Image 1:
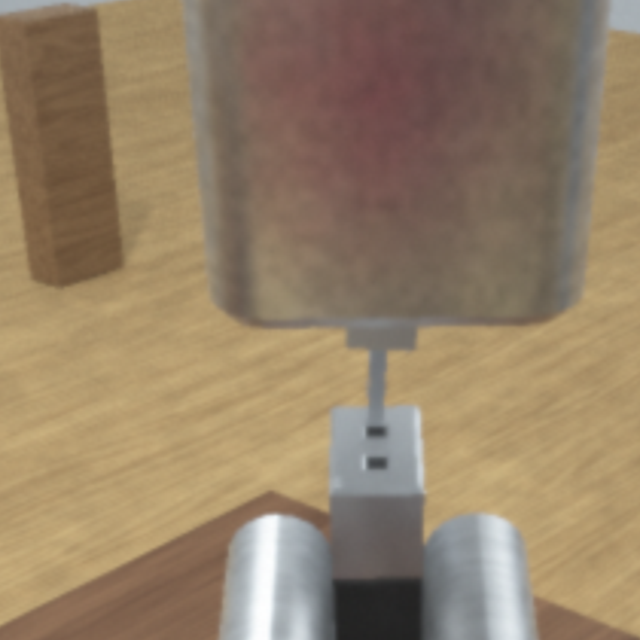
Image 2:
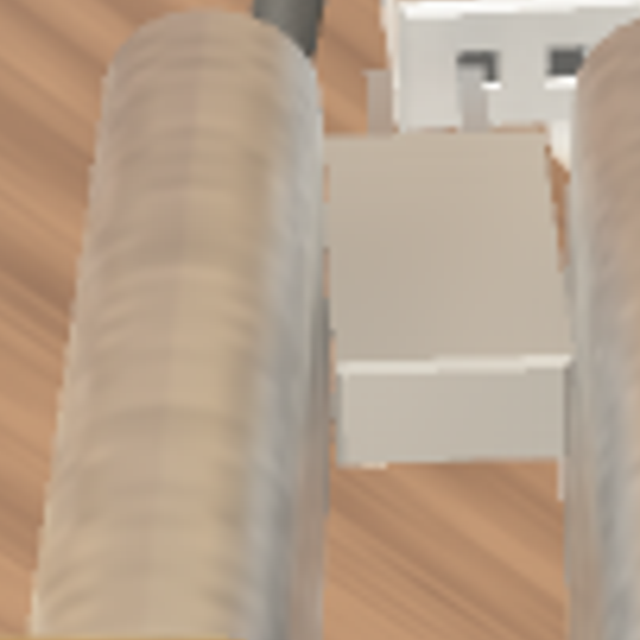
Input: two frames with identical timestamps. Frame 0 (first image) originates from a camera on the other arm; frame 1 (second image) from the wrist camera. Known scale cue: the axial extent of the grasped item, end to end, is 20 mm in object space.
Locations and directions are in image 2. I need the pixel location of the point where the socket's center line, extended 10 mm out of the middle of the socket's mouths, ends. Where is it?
(555, 232)
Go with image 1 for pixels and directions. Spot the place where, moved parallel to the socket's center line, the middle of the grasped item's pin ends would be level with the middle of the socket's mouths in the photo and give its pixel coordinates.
(374, 411)
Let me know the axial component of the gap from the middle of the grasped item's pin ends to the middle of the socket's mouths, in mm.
0.3 mm
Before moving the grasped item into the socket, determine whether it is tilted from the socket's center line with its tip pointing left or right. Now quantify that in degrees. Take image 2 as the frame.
Right, 2°
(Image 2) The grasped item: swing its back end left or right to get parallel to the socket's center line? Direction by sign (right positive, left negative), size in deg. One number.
2
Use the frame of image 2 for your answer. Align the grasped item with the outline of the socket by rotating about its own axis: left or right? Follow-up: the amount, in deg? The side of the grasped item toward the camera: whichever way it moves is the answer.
0°
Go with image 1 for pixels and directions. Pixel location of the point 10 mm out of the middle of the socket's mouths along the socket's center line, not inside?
(374, 314)
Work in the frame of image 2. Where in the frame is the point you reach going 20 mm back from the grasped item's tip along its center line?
(453, 409)
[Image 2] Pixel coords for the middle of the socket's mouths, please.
(524, 68)
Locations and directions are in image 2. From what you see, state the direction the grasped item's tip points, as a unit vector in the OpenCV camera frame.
[-0.05, -0.64, 0.76]
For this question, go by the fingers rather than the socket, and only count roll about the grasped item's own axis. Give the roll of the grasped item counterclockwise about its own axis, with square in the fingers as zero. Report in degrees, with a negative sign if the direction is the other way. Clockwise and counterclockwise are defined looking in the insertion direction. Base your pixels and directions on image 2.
0
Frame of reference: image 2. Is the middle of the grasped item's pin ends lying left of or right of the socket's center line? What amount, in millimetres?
Left, 3.9 mm
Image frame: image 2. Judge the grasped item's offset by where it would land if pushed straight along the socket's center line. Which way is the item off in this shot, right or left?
It's off to the left.
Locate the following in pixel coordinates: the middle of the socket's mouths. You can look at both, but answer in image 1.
(375, 445)
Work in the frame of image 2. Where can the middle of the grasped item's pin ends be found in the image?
(424, 78)
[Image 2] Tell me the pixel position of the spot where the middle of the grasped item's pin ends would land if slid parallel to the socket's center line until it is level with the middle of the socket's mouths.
(424, 74)
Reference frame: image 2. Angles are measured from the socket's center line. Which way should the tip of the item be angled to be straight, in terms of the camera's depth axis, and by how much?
Toward the camera, 4°
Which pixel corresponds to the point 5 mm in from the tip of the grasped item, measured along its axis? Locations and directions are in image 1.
(378, 343)
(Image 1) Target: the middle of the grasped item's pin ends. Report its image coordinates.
(374, 407)
